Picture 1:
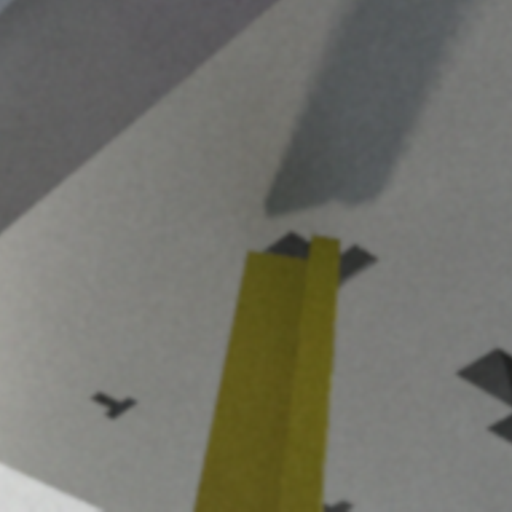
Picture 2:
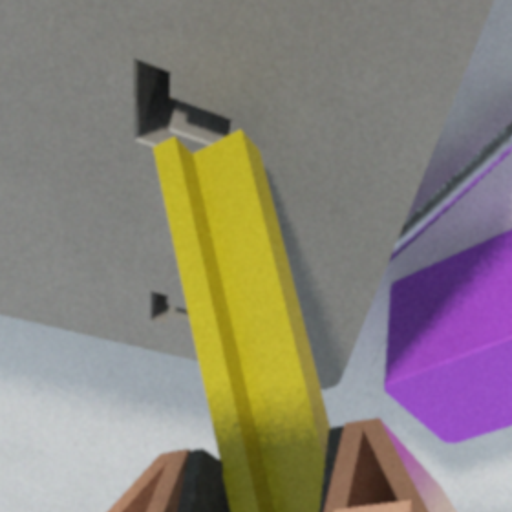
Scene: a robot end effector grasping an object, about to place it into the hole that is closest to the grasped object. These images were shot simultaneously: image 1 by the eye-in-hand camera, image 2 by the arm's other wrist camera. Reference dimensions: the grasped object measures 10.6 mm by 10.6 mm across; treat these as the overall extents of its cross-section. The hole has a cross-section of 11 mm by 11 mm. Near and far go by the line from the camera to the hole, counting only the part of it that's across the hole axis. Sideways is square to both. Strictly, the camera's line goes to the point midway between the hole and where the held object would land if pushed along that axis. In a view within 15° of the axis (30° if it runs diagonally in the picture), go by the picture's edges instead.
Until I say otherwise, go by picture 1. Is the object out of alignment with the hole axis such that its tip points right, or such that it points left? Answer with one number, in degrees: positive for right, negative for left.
9

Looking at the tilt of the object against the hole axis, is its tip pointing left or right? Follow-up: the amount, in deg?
right, 9°

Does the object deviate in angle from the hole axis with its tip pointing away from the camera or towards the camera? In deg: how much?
away, 17°

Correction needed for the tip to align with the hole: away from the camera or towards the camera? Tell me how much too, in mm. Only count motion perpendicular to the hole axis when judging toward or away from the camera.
away, 3.8 mm

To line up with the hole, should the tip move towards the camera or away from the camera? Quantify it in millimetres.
away, 3.8 mm

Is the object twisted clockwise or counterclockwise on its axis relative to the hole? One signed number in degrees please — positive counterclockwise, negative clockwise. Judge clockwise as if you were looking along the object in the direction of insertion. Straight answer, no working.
42

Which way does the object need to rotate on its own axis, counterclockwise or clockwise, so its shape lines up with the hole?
clockwise
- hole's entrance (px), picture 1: [312, 262]
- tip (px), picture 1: [292, 270]
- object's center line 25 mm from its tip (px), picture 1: [265, 465]
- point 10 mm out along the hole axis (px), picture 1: [321, 346]
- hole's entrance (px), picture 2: [184, 119]
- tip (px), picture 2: [215, 155]
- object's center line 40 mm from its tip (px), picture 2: [280, 429]
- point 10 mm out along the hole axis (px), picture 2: [169, 171]
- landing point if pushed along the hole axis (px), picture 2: [219, 137]
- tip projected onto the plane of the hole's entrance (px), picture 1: [290, 242]
